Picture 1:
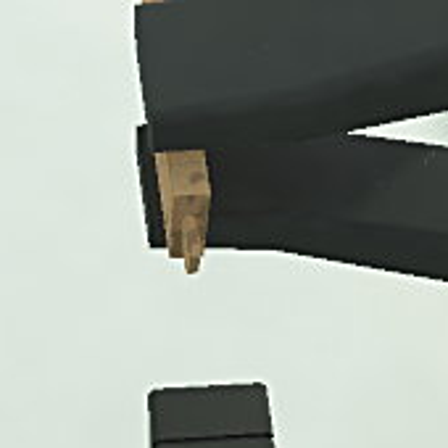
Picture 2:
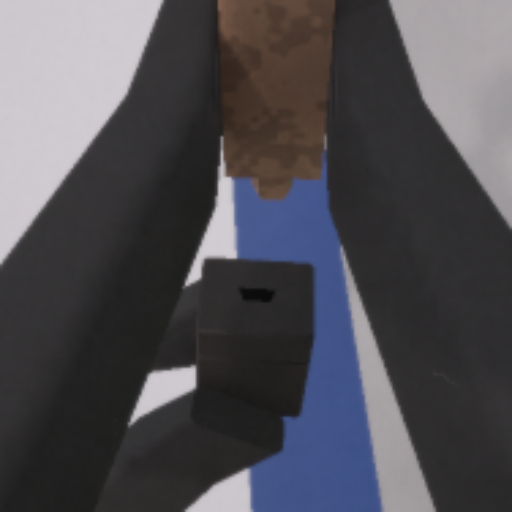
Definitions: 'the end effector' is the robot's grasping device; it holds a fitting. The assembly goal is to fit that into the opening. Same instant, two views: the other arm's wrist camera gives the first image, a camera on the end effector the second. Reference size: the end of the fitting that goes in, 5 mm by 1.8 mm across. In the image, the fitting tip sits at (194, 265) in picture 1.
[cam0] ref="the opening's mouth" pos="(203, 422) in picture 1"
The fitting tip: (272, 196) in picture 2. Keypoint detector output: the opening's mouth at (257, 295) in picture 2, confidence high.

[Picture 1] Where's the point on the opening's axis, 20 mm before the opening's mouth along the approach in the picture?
(186, 280)

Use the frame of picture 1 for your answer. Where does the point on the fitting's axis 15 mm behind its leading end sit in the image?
(179, 164)

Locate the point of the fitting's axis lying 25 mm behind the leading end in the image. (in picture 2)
(275, 28)

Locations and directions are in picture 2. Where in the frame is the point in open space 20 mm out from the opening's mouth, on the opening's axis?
(264, 203)

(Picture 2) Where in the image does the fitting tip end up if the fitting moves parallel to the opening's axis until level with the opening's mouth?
(262, 303)

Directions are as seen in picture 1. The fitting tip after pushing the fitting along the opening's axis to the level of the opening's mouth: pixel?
(213, 425)

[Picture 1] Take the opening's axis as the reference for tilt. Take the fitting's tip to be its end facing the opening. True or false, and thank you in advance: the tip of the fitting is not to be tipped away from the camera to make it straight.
True

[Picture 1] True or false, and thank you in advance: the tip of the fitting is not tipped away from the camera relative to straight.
False

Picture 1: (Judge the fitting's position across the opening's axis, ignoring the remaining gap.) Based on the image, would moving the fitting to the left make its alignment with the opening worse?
No

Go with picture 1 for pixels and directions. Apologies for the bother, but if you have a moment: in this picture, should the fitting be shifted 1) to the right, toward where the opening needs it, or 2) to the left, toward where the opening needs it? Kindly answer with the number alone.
2

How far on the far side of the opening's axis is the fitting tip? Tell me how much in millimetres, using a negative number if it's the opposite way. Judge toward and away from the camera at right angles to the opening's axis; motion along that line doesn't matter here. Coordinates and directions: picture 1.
1.0

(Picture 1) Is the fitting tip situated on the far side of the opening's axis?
yes
